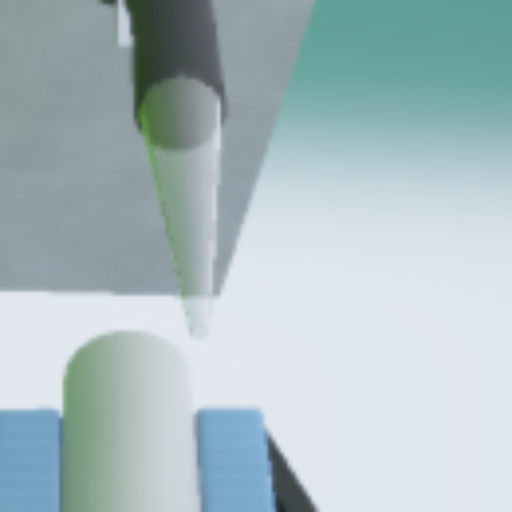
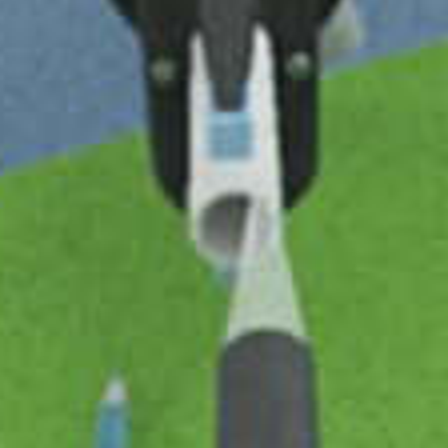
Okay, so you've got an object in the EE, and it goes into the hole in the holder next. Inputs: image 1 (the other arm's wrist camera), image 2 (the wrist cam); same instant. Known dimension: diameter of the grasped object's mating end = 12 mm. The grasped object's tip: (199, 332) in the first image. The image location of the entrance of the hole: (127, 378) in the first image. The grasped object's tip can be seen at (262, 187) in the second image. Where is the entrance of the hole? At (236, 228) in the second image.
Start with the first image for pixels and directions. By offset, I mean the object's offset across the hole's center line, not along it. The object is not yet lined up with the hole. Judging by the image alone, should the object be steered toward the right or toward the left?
Toward the left
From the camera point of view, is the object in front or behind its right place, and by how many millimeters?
In front, 4.0 mm
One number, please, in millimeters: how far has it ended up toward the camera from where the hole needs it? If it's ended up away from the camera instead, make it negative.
+4.0 mm
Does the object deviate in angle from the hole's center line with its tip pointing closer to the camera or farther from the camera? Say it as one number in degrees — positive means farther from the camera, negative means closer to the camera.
-1
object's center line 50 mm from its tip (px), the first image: (181, 124)
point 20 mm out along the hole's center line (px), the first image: (125, 280)
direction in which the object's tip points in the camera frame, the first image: [-0.01, 0.65, -0.76]
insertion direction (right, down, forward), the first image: [-0.01, 0.67, -0.74]
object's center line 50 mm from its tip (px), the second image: (265, 353)
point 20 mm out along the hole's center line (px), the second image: (237, 288)
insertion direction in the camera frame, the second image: [-0.03, -0.65, 0.76]
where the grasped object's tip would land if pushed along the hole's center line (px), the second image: (261, 179)
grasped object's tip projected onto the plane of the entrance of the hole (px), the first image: (200, 348)
